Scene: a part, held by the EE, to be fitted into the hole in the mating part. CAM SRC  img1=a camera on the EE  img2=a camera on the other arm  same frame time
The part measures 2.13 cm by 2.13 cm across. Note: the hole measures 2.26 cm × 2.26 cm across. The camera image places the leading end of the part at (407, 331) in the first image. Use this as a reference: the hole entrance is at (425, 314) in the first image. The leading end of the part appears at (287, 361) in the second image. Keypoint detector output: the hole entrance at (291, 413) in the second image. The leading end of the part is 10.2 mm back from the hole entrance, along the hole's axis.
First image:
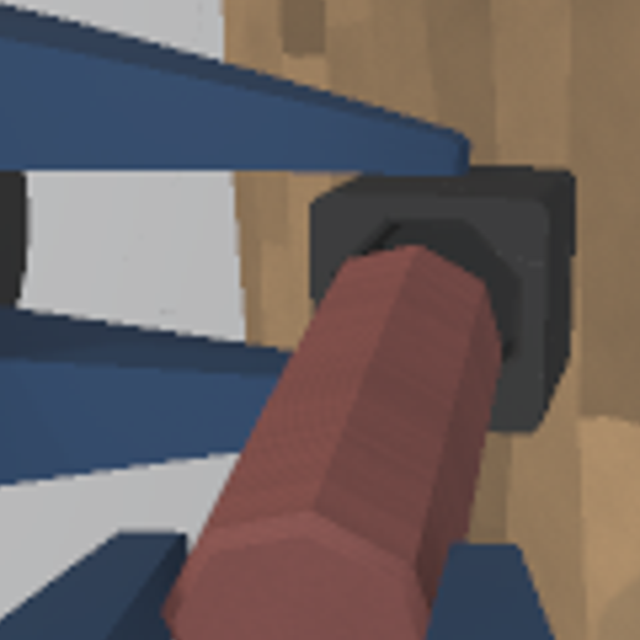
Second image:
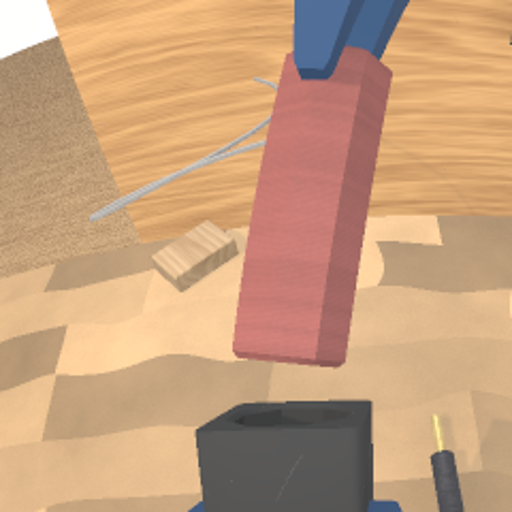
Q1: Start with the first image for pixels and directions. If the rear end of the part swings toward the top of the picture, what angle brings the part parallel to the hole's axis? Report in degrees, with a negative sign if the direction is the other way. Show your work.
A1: Tip at (407, 331)
50 mm back along its center line: (329, 551)
If it were straight, that would be at (276, 473)
The difference has a component of 79.8 px toward the bottom of the picture
At about 10.9 px/mm, that's 79.8 / 10.9 = 7.3 mm
Its rear end leans asin(7.3 / 50) = 8° that way, so its tip points toward the top of the picture
=> 8
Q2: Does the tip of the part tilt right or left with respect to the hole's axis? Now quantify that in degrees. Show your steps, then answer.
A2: Tip at (407, 331)
50 mm back along its center line: (329, 551)
If it were straight, that would be at (276, 473)
The difference has a component of 44.7 px right
At about 11.06 px/mm, that's 44.7 / 11.06 = 4.0 mm
Its rear end leans asin(4.0 / 50) = 5° that way, so its tip points left
=> Left, 5 degrees
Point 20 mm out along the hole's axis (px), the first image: (388, 354)
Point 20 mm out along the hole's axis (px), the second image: (287, 311)
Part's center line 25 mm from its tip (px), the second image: (305, 236)
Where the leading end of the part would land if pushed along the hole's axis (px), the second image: (289, 413)
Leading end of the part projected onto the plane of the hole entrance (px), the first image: (426, 311)
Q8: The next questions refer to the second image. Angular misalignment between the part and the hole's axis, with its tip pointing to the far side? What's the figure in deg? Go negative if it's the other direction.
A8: -3
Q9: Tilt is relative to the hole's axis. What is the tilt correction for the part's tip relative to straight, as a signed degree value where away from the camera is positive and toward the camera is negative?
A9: +3°
